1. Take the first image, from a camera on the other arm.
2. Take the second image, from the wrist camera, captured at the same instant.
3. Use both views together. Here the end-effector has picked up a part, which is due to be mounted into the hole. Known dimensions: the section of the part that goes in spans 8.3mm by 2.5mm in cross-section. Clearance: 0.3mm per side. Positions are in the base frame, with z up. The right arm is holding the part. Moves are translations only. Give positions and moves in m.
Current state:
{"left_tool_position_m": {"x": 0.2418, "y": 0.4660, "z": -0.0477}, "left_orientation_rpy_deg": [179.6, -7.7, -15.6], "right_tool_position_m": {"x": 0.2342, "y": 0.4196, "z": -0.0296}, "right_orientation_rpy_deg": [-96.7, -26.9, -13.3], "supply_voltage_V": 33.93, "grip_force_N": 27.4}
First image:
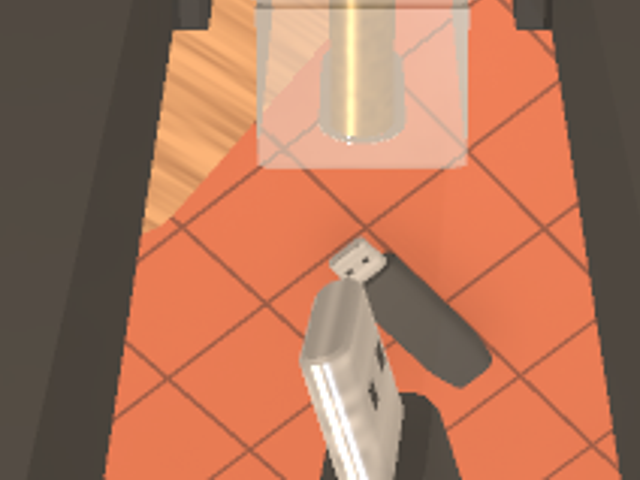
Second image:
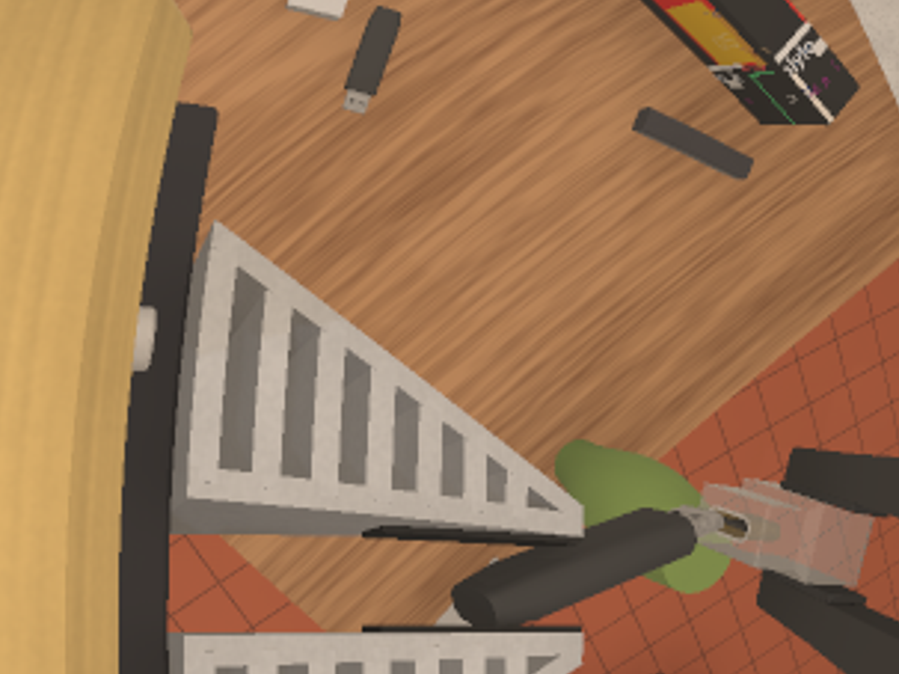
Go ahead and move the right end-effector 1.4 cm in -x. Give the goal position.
{"x": 0.2202, "y": 0.4196, "z": -0.0296}
